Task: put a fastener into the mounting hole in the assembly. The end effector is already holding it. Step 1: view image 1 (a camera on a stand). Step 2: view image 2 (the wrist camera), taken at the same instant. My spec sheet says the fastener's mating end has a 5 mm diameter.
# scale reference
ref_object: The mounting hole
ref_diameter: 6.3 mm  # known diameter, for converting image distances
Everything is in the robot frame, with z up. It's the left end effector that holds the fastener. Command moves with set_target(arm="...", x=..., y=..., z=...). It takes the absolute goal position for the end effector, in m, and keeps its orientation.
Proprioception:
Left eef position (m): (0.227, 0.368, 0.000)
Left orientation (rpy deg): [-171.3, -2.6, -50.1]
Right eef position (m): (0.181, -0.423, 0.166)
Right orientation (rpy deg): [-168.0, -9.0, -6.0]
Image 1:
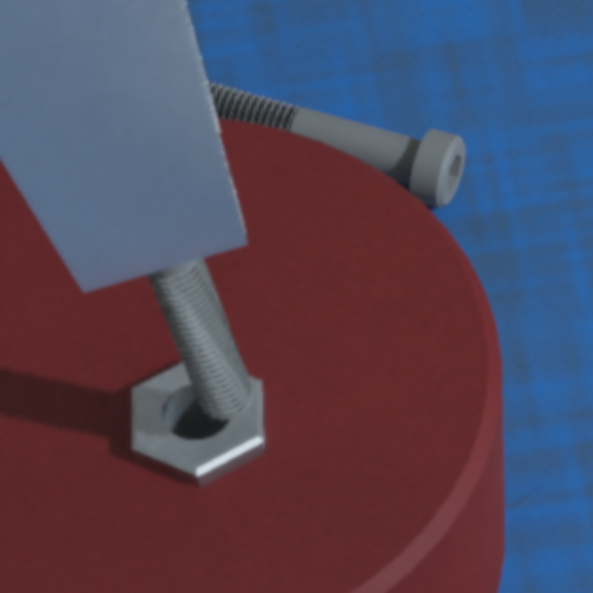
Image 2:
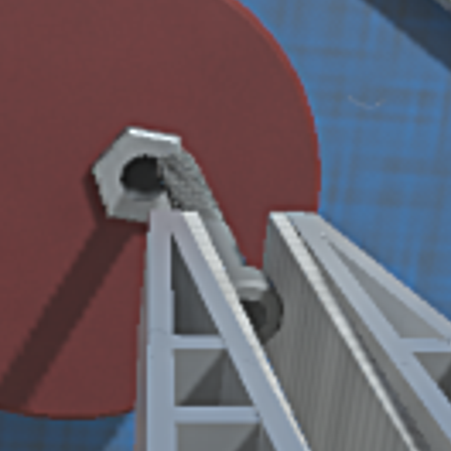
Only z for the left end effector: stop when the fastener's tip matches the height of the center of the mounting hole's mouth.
set_target(arm="left", x=0.227, y=0.368, z=-0.005)
